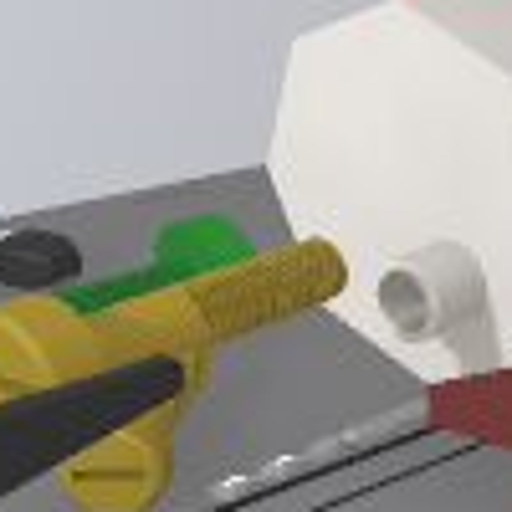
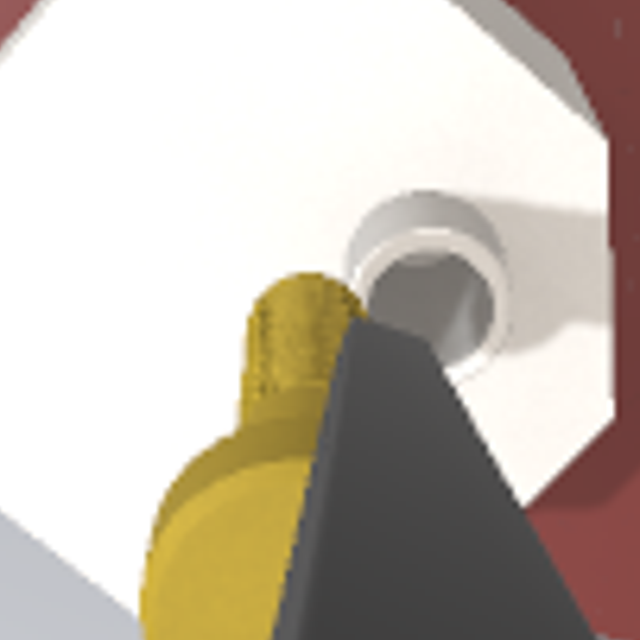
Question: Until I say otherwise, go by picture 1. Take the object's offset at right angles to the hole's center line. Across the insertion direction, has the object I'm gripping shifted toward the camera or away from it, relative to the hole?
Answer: It has shifted toward the camera.

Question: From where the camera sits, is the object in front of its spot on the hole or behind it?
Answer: in front

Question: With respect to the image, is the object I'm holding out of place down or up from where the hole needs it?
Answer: up

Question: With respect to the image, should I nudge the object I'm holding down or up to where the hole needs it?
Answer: down

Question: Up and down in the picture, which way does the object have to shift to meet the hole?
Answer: Down
